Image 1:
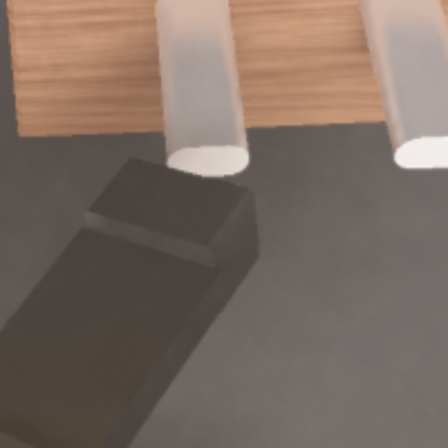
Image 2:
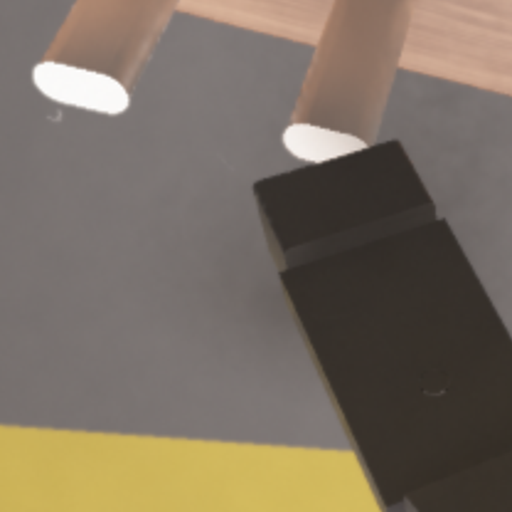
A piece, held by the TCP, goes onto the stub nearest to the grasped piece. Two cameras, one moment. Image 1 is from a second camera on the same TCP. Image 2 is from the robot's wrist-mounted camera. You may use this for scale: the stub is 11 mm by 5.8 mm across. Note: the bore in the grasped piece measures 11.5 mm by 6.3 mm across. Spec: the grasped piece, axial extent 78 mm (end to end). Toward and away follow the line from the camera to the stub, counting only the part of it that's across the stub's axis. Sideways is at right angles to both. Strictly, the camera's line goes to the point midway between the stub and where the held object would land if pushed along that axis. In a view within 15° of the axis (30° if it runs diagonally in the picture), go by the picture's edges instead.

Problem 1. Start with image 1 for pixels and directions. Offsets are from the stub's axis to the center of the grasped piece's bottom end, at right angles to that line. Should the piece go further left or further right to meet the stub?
right

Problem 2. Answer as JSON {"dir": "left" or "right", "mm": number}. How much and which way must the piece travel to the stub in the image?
{"dir": "right", "mm": 2.3}

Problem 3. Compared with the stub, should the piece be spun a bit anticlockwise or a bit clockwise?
clockwise

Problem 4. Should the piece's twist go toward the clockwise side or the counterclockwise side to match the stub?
clockwise

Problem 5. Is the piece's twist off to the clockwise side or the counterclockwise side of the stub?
counterclockwise

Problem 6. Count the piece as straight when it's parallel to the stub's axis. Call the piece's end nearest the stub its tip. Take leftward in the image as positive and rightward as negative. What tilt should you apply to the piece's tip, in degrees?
32.1°
